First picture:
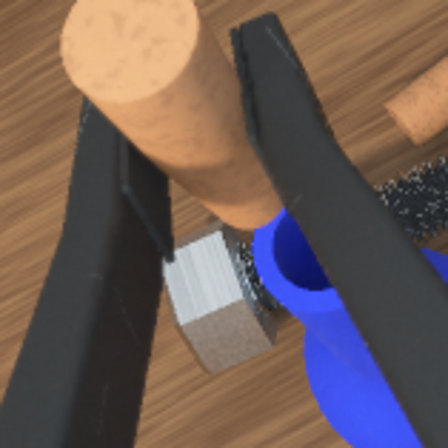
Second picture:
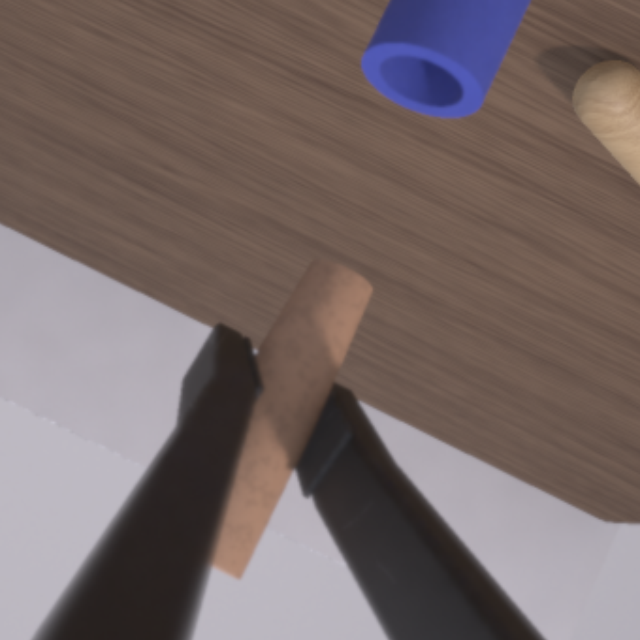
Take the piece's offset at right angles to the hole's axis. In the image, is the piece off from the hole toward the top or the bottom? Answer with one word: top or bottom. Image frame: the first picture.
bottom
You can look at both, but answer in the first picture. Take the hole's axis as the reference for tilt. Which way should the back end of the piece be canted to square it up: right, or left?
It should be canted left.
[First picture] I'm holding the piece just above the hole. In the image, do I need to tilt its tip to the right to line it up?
Yes
